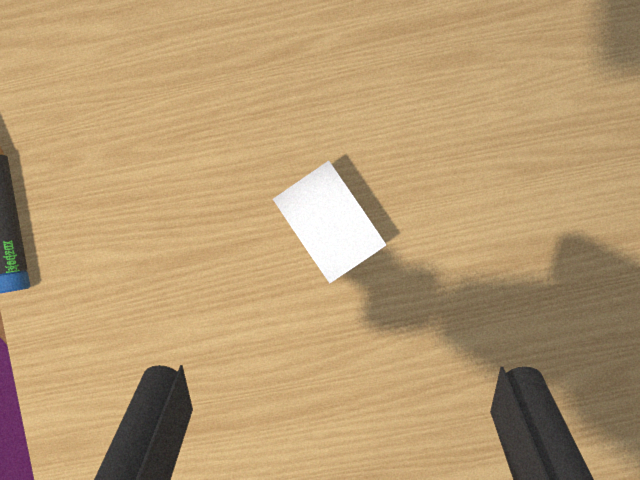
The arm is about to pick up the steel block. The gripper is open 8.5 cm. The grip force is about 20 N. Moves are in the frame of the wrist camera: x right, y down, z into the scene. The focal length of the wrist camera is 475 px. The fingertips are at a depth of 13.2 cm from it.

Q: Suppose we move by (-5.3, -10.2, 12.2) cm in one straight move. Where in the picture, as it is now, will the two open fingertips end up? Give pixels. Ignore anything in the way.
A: (152, 128) and (309, 125)

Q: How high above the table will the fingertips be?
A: -0.7 cm

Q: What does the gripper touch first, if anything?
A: The steel block

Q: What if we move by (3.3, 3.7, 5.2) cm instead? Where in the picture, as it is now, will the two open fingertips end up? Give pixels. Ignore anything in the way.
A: (308, 440) and (529, 442)

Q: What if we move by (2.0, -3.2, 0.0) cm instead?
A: (258, 274) and (566, 273)

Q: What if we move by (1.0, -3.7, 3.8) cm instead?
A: (244, 252) and (483, 251)

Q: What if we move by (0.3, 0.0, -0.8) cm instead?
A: (189, 397) and (516, 399)

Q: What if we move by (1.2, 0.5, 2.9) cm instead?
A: (247, 374) and (499, 375)

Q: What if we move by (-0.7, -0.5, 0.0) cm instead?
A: (163, 369) and (469, 370)

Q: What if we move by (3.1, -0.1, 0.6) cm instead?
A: (298, 378) and (595, 379)
